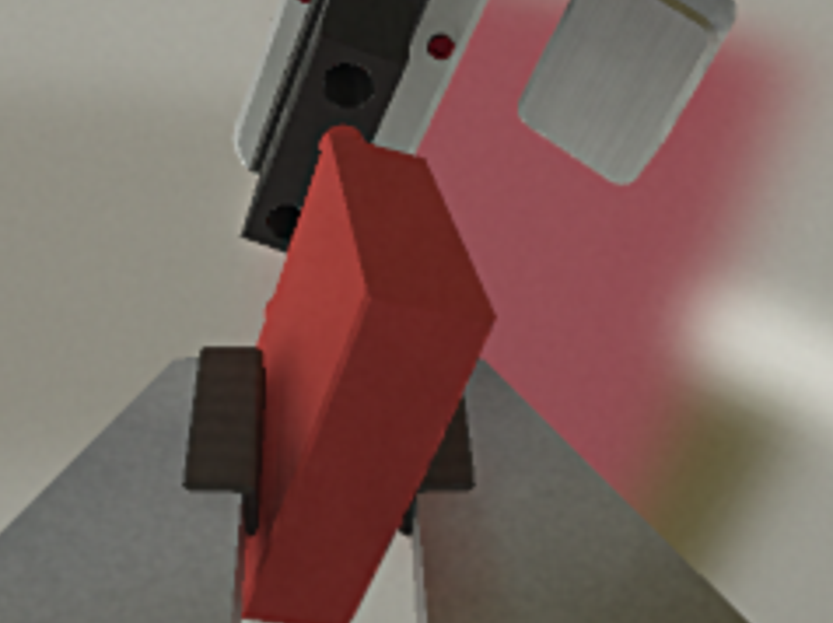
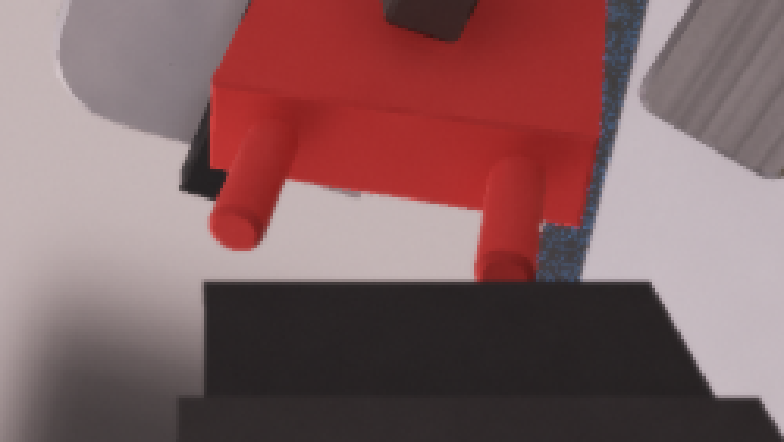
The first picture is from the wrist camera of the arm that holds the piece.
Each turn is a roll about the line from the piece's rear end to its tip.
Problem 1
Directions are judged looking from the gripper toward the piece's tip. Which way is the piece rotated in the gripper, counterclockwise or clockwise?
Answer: clockwise
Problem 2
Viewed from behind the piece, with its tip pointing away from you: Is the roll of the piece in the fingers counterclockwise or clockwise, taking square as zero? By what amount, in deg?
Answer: clockwise, 18°
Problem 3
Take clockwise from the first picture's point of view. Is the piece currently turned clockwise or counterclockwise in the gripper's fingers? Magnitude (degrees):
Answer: clockwise, 18°
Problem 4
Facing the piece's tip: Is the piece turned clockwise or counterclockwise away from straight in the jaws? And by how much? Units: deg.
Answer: counterclockwise, 18°
